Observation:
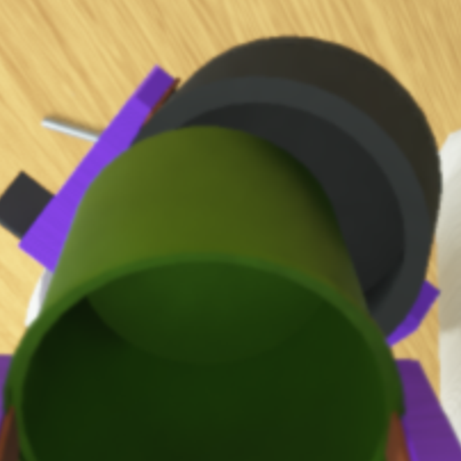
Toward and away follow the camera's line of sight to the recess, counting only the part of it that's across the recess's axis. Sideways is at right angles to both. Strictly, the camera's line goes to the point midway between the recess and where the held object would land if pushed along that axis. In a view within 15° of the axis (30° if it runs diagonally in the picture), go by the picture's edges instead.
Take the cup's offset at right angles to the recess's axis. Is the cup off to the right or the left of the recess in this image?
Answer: The left
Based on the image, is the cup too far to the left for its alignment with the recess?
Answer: Yes
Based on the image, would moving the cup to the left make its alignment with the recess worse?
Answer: Yes
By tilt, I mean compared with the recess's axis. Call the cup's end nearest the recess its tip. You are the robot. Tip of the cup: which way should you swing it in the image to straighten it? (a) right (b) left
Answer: a
